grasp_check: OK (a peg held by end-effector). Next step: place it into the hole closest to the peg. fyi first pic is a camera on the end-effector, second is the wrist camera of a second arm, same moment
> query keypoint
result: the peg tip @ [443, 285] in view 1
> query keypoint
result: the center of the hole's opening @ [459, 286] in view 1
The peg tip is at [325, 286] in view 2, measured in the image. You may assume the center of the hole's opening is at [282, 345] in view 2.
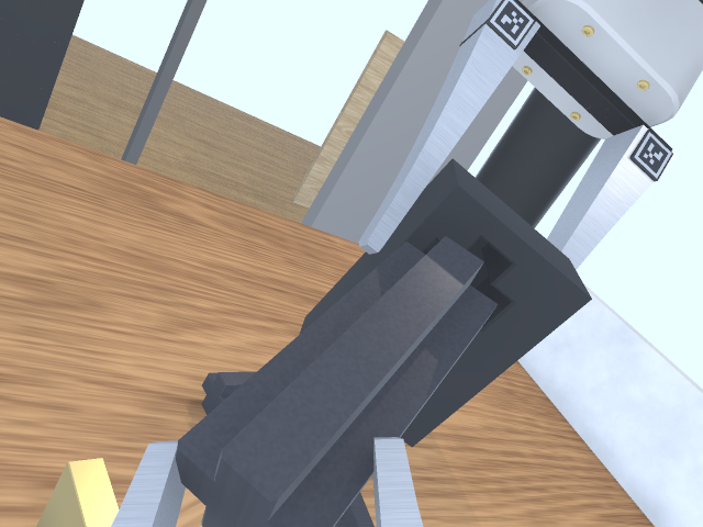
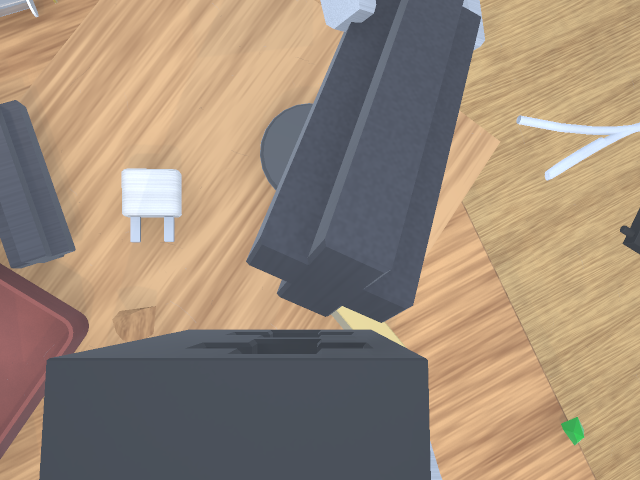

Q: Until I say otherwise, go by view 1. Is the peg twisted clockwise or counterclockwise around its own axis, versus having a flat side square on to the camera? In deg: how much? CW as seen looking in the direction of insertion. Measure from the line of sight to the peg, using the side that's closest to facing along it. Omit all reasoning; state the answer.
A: counterclockwise, 9.3°
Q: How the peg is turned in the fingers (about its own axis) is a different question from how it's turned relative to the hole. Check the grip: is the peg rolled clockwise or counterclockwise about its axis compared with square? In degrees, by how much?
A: clockwise, 19.5°
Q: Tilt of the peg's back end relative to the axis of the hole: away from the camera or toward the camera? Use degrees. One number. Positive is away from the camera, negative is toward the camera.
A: +1.4
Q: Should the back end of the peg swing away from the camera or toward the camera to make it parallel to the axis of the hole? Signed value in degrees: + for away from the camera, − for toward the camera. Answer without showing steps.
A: -1.4
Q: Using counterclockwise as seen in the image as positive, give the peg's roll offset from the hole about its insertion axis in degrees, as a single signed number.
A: 16.5
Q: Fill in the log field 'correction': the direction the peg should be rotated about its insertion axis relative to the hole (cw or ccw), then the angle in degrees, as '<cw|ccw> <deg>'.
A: cw 16.5
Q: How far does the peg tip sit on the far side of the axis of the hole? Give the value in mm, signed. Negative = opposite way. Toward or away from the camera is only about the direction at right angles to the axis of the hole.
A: -8.0
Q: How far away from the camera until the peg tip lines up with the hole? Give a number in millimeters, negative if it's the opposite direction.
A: +8.0
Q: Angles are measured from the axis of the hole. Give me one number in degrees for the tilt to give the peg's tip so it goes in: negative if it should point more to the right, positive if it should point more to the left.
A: +28.3°
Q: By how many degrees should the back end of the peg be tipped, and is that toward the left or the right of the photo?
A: 28.3°, toward the right.
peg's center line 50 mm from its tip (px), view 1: [363, 372]
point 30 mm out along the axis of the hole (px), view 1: [466, 331]
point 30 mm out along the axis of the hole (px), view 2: [283, 211]
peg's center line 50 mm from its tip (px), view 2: [379, 123]
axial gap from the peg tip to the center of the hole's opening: 12.9 mm
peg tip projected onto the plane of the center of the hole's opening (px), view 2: [325, 345]
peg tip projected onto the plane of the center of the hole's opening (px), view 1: [442, 268]
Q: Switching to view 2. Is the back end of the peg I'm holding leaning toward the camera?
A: No.
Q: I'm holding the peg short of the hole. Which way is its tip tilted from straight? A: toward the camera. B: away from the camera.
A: A
